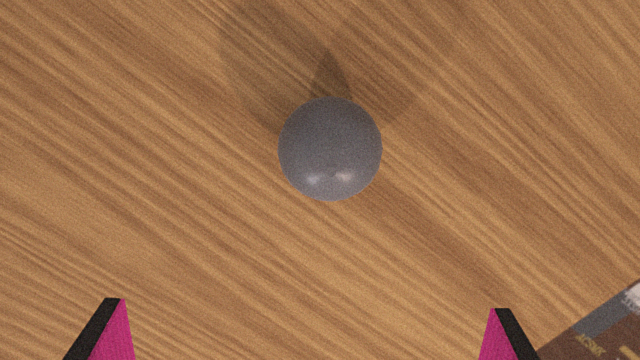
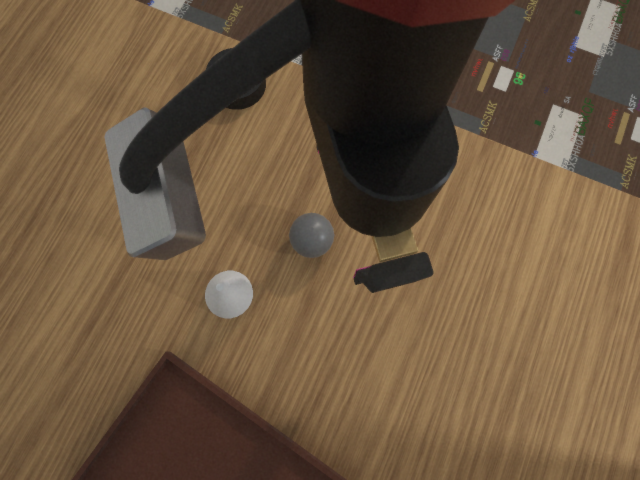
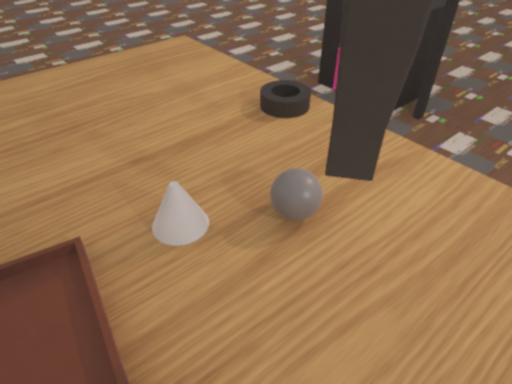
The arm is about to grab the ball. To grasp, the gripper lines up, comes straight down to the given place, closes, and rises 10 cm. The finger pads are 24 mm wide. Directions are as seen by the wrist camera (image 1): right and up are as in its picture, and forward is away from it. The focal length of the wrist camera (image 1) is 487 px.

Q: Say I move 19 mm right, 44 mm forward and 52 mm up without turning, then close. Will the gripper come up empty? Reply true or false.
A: false

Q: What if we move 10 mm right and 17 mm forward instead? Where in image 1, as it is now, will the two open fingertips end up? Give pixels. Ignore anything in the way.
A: [184, 314] and [495, 322]
